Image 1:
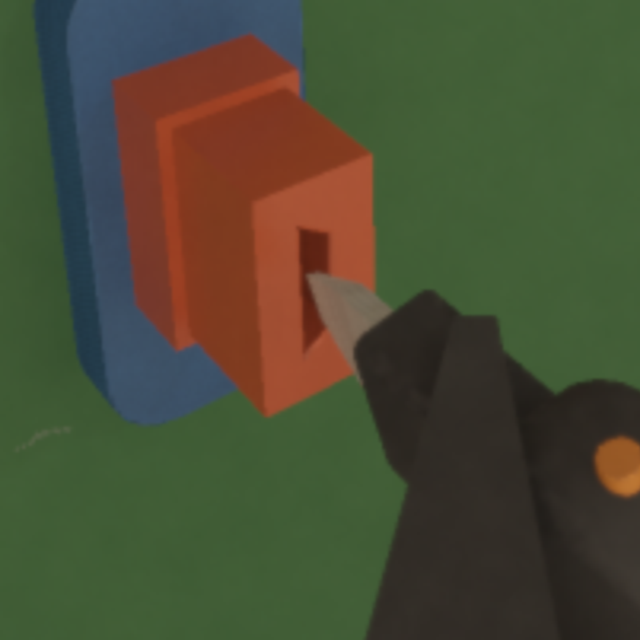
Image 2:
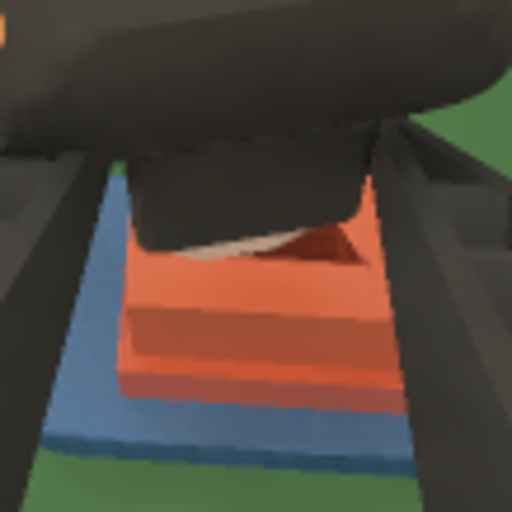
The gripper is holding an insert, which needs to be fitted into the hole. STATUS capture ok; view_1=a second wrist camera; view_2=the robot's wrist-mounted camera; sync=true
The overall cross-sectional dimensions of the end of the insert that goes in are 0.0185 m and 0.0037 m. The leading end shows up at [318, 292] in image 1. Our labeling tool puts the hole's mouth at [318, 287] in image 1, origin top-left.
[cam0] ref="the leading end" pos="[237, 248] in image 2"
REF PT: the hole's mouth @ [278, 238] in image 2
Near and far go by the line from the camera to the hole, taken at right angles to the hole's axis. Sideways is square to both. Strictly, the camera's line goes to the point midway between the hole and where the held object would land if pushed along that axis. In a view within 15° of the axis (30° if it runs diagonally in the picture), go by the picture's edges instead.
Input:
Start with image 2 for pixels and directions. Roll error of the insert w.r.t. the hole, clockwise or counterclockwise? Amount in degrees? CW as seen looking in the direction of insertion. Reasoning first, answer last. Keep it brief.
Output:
Across its leading end, its midline runs from [204, 253] to [271, 242]
Matched to the hole, that would run from [203, 246] to [272, 250]
So it's rolled about 13° counterclockwise
Answer: Counterclockwise, 13°
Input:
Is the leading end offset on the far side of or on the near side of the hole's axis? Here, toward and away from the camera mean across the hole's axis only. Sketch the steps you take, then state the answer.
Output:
Image 2: leading end at [237, 248], hole at [278, 238]
Image 1: leading end at [318, 292], hole at [318, 287]
Let g be the gap along the axis, d the offset away from image 2's camera, and s the offset to the right in image 2
s ≈ -4.4 mm
In image 2 it looks -1.6 mm out along the axis: 0.33 g + 0.94 d + 0.04 s = -1.6
In image 1 it looks 0.5 mm out along the axis: 0.74 g + 0.39 d + 0.55 s = 0.5
Solving: g = 5.8 mm, d = -3.6 mm
Answer: Near side
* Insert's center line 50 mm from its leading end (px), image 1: [594, 551]
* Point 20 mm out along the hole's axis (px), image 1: [410, 373]
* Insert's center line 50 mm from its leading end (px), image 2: [248, 40]
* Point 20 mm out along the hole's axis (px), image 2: [285, 171]
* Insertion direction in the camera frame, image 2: [0.00, 0.55, 0.84]
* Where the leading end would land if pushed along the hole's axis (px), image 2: [237, 265]
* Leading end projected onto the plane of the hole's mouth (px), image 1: [293, 268]
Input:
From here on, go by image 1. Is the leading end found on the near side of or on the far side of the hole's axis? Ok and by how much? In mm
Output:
Near side, 5.6 mm
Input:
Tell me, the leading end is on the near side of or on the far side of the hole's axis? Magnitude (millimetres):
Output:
Near side, 5.6 mm
